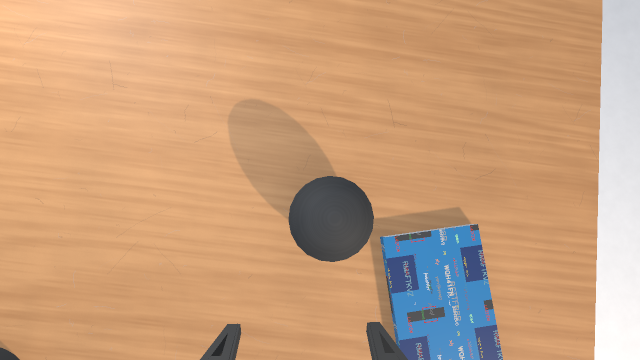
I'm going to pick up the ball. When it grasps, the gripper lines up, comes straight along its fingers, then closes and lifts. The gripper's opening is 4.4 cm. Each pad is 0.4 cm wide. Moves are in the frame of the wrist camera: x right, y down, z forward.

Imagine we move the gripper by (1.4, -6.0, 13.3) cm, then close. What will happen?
The fingers miss it, and close on air.

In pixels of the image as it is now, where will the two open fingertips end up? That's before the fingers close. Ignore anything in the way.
(301, 168) and (359, 169)
